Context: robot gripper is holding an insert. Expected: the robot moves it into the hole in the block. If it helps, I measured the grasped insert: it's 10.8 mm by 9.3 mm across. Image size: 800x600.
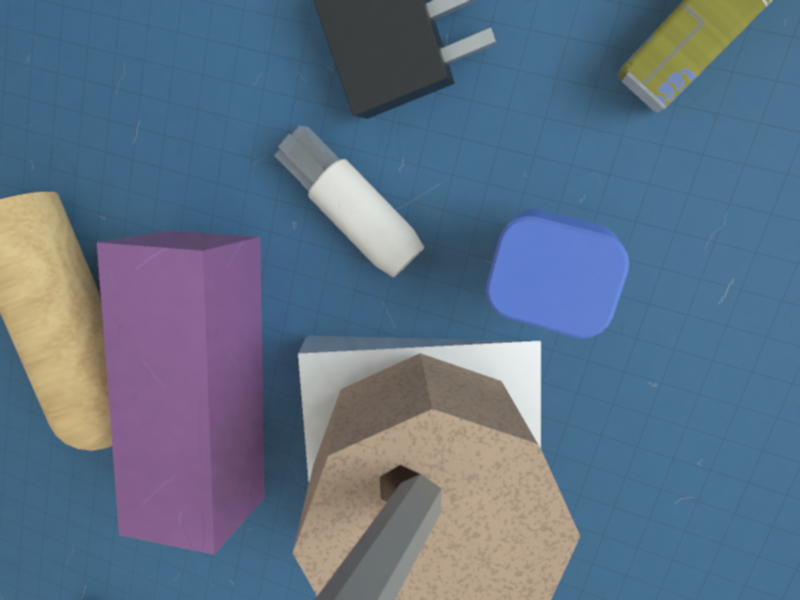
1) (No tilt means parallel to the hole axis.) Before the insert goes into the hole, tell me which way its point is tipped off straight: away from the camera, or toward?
Away
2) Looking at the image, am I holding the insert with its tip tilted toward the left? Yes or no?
No
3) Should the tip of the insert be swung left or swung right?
It should be swung left.
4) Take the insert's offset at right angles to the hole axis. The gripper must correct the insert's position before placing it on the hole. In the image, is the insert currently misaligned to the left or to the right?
To the right
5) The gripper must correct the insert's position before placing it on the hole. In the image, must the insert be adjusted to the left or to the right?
To the left
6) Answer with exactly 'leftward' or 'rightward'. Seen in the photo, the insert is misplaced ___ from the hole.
rightward
